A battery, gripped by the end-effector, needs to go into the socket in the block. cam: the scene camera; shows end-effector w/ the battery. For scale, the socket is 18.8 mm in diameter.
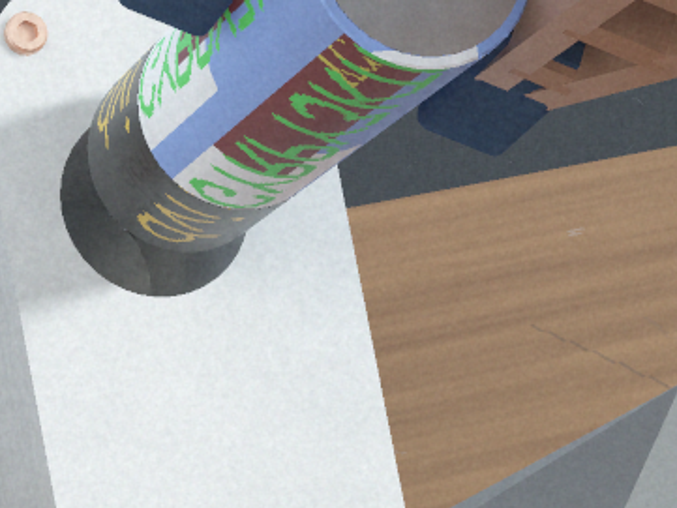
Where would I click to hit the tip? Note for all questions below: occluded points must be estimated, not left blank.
[181, 157]
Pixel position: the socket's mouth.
[155, 201]
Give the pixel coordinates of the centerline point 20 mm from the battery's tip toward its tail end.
[244, 102]
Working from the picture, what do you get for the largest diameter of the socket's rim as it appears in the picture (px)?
197 px
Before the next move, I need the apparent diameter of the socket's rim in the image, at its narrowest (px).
181 px
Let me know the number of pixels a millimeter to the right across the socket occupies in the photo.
10.1
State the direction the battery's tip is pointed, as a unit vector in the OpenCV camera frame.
[-0.30, 0.12, 0.95]
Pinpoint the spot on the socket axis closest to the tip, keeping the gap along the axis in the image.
[175, 182]
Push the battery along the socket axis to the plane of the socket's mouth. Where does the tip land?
[160, 176]
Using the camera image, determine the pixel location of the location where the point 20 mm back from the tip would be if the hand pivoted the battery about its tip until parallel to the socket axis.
[243, 96]
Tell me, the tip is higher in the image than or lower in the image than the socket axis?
Higher
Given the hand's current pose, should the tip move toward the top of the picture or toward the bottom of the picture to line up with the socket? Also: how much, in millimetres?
Down, 2.4 mm
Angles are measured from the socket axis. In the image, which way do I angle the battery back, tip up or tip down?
Tip down
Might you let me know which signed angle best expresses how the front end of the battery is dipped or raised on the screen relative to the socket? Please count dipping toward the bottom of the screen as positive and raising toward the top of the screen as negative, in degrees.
-1.5°
